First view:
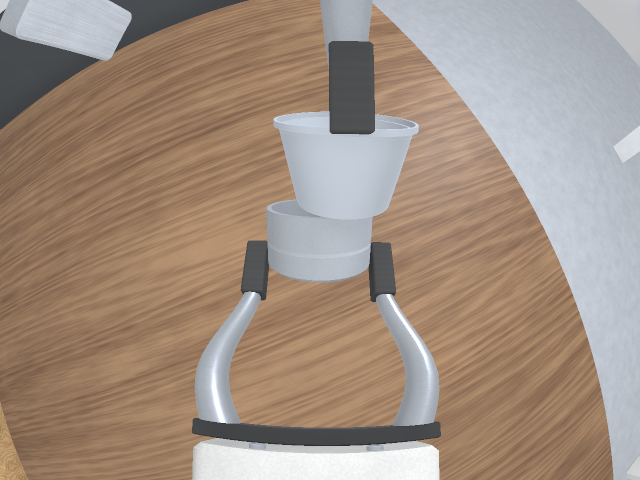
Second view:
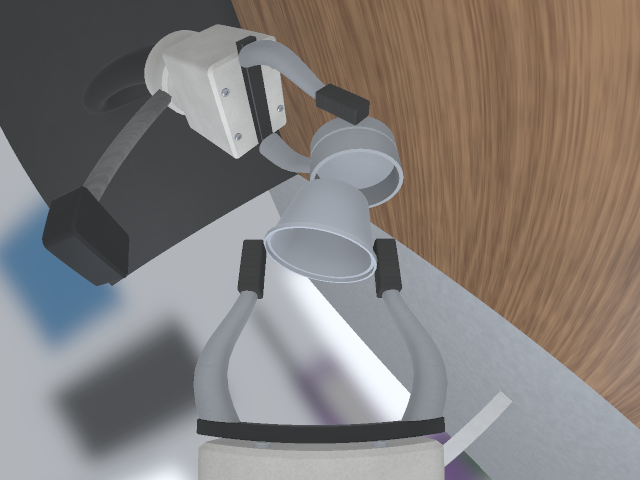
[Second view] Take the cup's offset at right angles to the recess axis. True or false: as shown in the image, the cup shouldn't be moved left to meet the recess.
True
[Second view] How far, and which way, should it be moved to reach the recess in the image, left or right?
11.6 mm right
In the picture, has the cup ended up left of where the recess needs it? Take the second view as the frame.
Yes
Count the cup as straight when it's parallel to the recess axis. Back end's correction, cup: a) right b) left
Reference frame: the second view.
a
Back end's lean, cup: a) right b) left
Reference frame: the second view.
b
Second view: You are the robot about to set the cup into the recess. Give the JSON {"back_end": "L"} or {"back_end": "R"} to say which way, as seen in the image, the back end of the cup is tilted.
{"back_end": "L"}
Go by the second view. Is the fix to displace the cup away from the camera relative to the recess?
No
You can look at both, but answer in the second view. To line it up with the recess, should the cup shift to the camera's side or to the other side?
the camera's side
